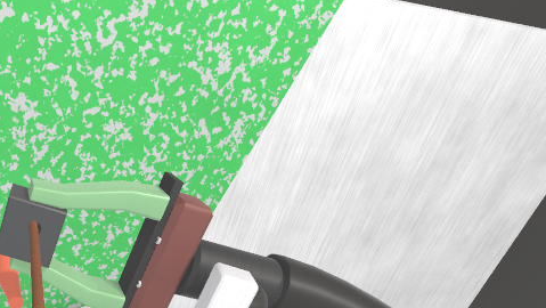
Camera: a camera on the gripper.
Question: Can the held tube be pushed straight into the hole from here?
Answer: No. Tilt the held tube's back end 3° left, pivoting on its tip. Shift the held tube 8.9 mm away from the camera. Then slide it straight in.
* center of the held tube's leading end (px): (33, 224)
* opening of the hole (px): (34, 228)
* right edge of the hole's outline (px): (41, 229)
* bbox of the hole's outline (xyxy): [28, 222, 41, 235]
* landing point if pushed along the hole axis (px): (34, 214)
